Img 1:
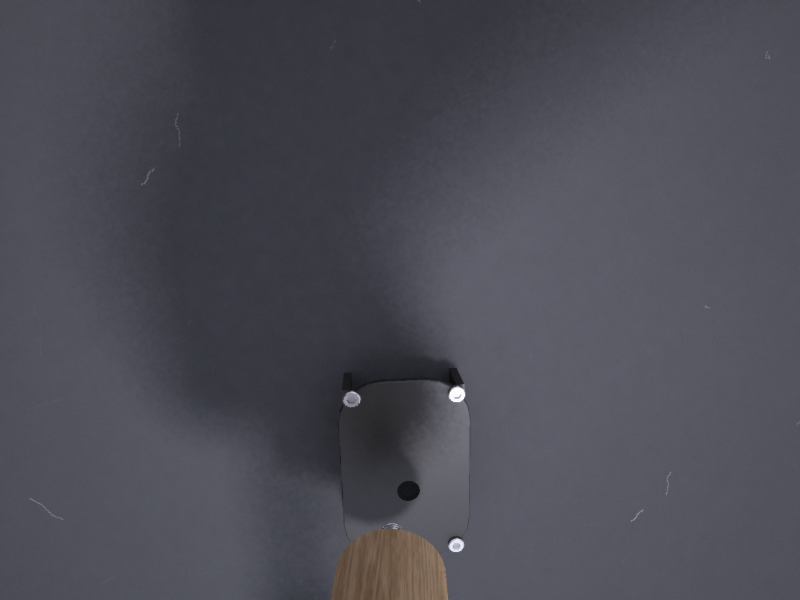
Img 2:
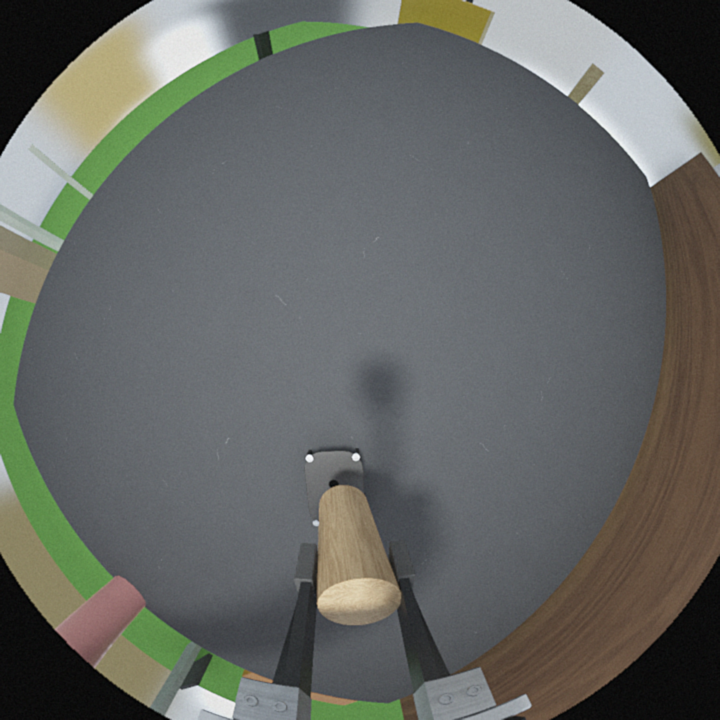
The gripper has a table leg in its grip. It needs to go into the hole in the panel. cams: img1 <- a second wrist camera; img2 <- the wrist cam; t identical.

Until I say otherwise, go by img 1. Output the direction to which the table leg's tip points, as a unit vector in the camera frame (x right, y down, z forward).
[0.02, -0.24, 0.97]
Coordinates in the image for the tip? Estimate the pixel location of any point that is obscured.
(392, 532)
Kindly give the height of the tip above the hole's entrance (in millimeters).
21.8 mm
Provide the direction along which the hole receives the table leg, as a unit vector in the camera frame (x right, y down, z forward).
[-0.05, -0.24, 0.97]
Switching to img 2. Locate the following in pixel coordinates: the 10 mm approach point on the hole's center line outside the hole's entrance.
(333, 489)
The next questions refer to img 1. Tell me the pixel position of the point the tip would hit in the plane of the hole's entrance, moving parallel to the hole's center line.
(389, 493)
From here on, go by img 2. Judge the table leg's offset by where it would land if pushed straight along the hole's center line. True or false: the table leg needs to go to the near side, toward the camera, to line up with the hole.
False
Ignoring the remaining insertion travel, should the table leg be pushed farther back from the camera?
Yes.
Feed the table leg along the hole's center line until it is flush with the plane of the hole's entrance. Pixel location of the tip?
(342, 483)
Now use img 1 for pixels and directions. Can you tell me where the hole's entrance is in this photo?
(408, 490)
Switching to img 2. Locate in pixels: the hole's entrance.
(333, 484)
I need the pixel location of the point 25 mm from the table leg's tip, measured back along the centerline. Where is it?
(344, 509)
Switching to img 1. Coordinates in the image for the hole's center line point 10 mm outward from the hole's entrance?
(410, 507)
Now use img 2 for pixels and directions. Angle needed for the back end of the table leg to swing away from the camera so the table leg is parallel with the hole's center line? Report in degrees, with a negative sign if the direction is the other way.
1
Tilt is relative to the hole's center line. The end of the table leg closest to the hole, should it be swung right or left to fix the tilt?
It should be swung right.
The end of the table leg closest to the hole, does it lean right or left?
It leans left.
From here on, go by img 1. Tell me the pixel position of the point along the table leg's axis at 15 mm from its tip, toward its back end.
(391, 565)
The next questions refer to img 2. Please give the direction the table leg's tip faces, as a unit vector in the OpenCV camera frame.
[-0.13, 0.09, 0.99]
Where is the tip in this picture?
(341, 494)
